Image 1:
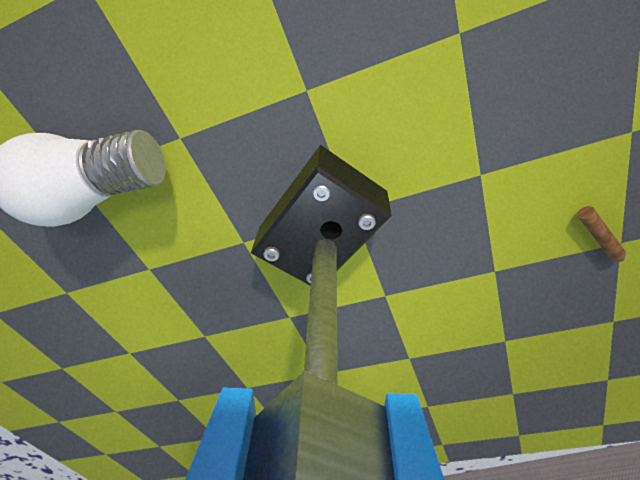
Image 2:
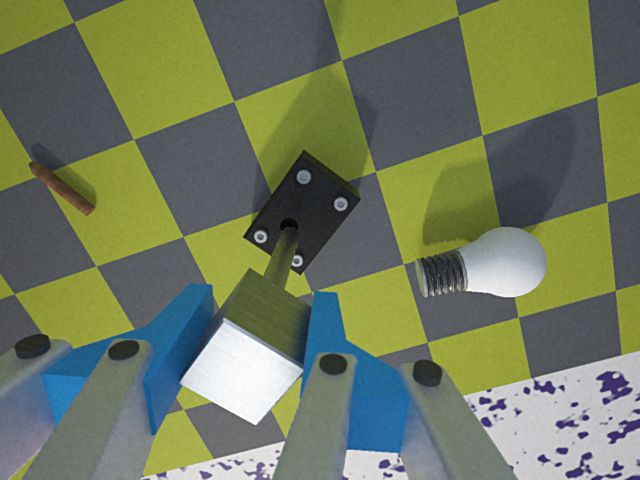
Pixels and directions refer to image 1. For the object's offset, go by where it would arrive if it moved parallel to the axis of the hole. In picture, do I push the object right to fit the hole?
Yes
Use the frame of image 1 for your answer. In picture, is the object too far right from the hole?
No
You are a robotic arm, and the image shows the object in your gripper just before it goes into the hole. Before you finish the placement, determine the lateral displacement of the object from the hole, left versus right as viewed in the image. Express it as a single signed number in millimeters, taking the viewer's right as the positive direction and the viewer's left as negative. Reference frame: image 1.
-1.5 mm
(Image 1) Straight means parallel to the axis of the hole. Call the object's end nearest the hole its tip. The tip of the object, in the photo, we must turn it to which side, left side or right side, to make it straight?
right
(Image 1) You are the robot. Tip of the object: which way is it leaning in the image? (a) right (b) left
b
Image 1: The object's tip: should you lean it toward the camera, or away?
toward
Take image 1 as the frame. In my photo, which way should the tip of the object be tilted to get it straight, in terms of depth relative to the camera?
Toward the camera
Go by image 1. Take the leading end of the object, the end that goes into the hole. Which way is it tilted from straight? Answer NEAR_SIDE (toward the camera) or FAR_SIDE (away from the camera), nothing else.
FAR_SIDE
